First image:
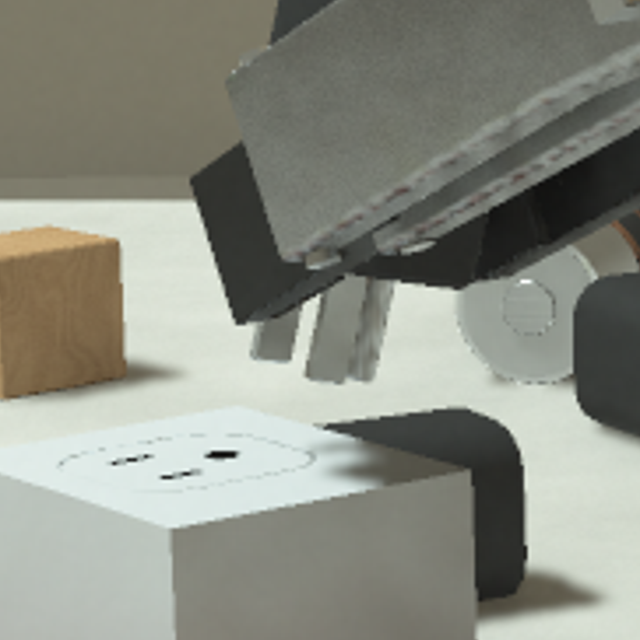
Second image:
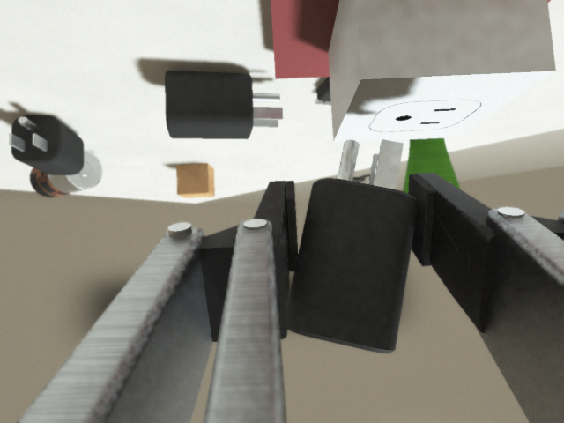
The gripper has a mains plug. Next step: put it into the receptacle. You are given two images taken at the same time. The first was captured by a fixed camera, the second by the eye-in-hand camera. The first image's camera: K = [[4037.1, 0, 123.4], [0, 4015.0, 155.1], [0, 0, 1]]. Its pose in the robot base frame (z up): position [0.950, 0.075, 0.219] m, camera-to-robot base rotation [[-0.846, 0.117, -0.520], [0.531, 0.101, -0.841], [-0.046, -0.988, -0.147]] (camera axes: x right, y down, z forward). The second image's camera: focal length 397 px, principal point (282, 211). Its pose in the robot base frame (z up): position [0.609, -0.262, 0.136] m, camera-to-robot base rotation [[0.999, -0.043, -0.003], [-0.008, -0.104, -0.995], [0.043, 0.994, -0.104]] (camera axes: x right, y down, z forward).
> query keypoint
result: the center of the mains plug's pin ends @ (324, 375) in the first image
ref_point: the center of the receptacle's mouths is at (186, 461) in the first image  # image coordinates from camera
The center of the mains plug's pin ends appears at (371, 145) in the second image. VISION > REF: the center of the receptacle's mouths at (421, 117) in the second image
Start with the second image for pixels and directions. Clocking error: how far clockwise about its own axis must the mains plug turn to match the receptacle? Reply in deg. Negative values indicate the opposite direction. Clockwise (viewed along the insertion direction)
3
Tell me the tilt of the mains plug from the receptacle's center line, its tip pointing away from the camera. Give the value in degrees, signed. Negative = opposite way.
8
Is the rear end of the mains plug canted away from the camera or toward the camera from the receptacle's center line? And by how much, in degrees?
toward, 8°
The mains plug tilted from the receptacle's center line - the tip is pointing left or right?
right
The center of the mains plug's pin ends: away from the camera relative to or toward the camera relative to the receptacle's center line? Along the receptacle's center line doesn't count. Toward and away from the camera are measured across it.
toward
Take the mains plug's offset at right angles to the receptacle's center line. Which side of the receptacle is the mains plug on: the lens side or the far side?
the lens side
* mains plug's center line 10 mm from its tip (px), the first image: (339, 306)
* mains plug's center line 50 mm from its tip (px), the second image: (340, 309)
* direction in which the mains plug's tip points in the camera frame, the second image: [0.21, -0.96, 0.17]
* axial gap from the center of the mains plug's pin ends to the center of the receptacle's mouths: 10.6 mm
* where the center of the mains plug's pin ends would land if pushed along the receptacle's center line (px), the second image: (368, 112)
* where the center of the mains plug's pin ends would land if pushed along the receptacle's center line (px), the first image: (327, 449)
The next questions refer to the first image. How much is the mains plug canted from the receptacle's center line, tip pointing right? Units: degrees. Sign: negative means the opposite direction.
-14
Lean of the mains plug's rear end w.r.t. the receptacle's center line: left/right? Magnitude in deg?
right, 14°
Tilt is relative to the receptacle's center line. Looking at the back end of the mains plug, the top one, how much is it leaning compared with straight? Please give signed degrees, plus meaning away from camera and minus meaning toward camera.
+5°
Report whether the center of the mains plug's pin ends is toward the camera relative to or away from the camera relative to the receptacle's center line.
away
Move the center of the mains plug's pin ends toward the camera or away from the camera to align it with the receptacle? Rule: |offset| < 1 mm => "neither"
toward
